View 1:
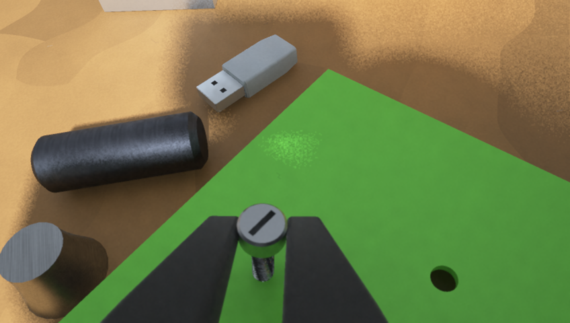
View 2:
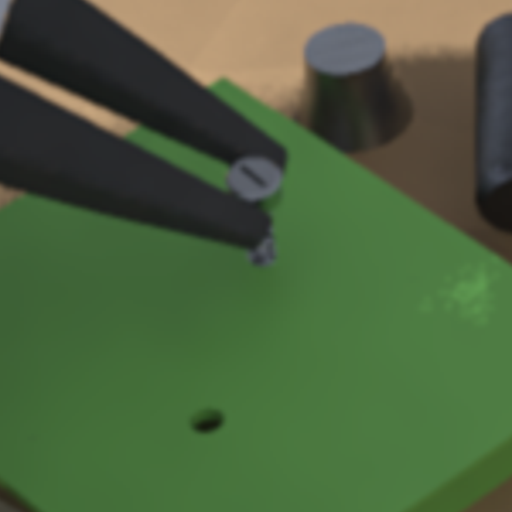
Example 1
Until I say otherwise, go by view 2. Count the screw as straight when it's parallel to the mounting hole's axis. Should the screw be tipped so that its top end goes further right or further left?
left

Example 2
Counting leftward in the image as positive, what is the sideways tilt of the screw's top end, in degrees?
-2°

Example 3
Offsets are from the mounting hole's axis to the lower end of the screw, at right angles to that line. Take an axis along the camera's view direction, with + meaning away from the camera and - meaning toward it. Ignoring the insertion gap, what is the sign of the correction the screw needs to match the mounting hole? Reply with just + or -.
-

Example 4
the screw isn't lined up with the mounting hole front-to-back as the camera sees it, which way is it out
back, away from the camera

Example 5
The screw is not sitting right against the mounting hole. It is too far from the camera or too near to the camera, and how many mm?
Too far from the camera, by 37.3 mm.

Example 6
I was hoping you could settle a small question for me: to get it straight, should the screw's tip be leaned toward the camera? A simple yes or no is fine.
Yes

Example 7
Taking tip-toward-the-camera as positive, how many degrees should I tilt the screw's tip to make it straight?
8 degrees

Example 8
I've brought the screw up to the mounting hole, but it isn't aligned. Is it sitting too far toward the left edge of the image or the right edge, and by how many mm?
The right edge, 14.1 mm

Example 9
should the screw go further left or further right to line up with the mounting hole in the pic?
further left
